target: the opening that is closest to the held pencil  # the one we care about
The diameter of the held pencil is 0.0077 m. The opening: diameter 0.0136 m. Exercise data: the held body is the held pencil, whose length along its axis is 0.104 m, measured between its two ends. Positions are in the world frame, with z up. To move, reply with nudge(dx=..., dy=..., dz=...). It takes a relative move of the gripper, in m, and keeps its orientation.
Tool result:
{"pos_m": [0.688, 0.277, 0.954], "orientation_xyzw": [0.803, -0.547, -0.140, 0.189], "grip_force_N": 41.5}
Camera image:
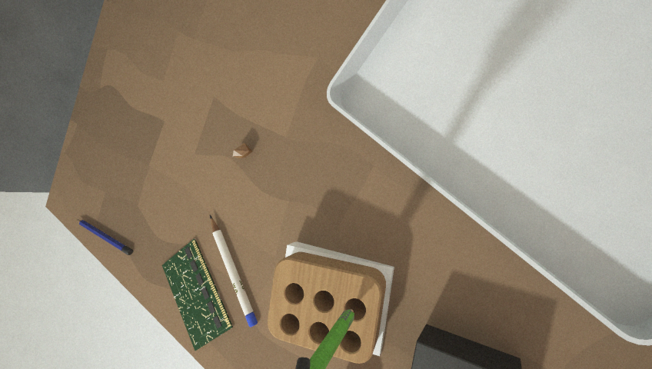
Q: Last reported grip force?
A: 41.5 N
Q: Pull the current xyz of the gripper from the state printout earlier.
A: [0.688, 0.277, 0.954]
